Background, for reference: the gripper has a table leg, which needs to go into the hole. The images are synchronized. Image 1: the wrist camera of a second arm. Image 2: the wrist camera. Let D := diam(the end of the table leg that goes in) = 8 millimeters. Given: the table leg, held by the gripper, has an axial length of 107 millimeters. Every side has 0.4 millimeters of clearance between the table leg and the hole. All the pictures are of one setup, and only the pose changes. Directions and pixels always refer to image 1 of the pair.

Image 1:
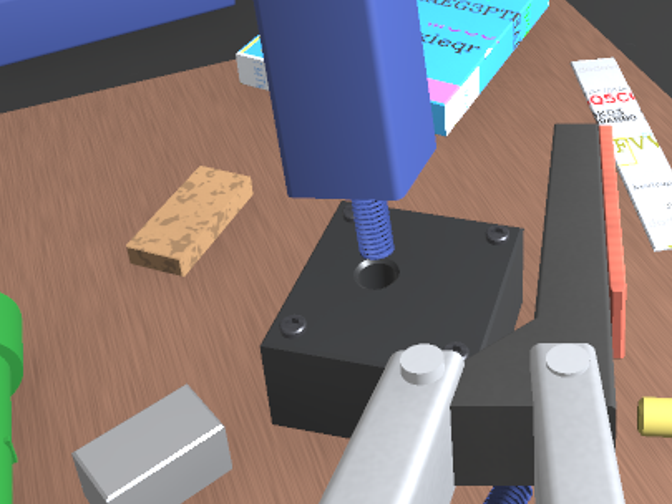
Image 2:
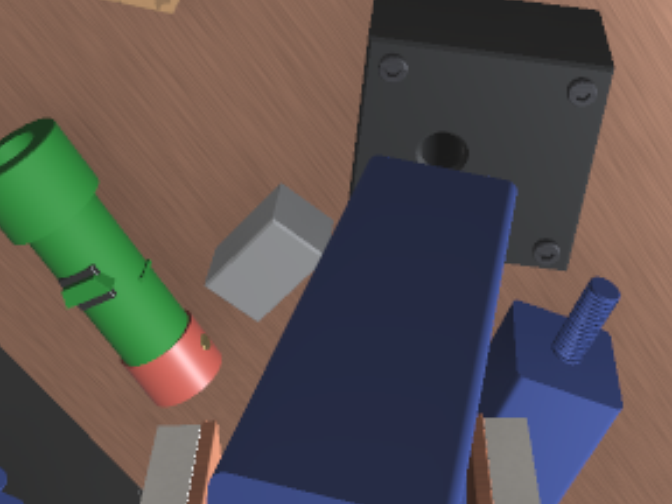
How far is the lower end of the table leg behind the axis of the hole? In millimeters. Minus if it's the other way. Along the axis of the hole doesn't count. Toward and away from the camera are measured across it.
-2.5
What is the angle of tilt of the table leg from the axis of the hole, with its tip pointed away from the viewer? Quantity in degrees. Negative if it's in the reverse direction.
-12
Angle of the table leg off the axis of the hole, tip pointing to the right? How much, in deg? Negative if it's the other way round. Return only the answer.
4
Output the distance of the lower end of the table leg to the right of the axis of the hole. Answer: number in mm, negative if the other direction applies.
0.5
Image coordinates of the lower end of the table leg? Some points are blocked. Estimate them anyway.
(377, 251)

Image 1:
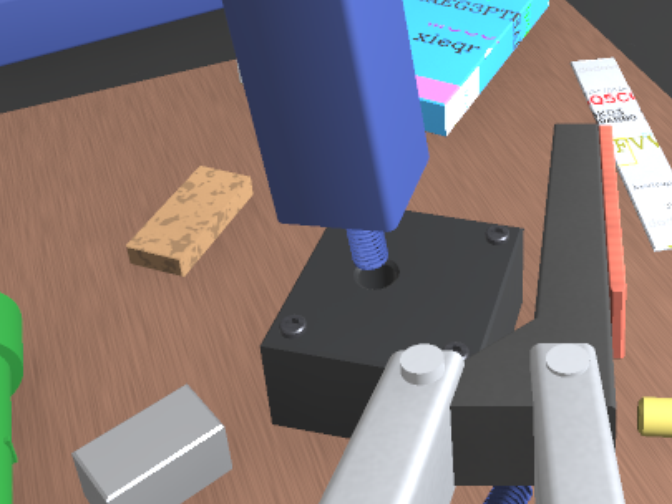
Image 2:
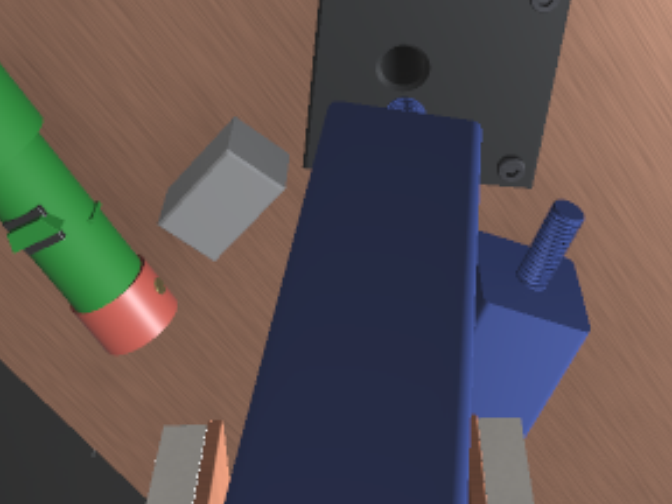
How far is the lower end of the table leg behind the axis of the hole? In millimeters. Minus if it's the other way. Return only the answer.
-4.9
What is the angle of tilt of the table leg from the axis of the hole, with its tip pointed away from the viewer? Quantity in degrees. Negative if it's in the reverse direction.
-1
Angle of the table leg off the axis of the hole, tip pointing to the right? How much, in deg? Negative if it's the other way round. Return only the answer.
6
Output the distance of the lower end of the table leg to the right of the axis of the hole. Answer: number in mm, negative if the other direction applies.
-1.0
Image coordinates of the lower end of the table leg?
(371, 259)
